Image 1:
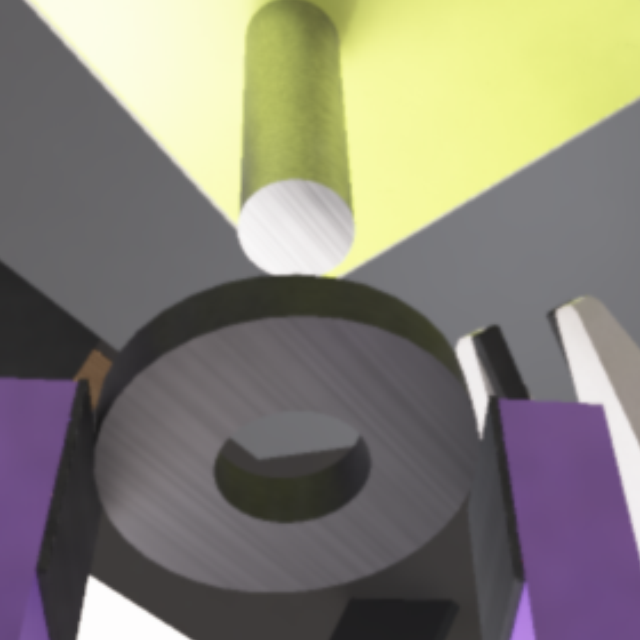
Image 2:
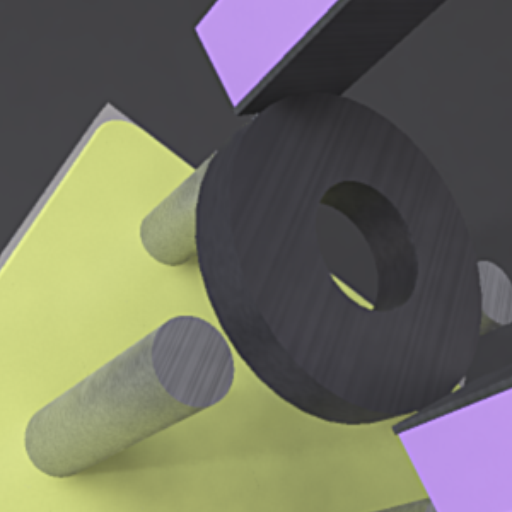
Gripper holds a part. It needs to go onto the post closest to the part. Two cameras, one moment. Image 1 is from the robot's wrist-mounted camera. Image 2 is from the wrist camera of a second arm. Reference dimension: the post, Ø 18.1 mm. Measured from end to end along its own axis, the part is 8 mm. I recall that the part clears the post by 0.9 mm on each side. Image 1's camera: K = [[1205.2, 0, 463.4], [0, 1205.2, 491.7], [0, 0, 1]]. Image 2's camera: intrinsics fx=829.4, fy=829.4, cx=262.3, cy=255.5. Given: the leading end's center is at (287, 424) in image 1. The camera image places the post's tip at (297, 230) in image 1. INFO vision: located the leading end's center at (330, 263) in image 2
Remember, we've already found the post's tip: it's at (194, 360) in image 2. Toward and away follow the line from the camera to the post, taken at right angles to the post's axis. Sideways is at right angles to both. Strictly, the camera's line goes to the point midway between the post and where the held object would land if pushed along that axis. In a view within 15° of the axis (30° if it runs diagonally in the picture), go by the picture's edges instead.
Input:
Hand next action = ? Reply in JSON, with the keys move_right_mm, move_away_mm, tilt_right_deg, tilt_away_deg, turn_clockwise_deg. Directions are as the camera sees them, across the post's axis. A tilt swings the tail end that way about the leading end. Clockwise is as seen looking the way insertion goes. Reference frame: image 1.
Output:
{"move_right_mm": 1.9, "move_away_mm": -1.2, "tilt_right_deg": -4, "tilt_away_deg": 0, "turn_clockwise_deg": 0}
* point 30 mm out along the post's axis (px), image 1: (300, 352)
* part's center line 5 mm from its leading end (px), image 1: (291, 450)
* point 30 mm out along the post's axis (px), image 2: (288, 304)
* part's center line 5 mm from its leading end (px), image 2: (352, 252)
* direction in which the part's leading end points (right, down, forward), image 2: [-0.60, 0.33, 0.73]
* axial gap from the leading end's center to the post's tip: 4.34 cm
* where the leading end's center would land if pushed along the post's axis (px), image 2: (184, 353)
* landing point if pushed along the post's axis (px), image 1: (285, 237)
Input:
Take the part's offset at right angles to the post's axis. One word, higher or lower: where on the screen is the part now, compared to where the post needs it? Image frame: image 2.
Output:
higher
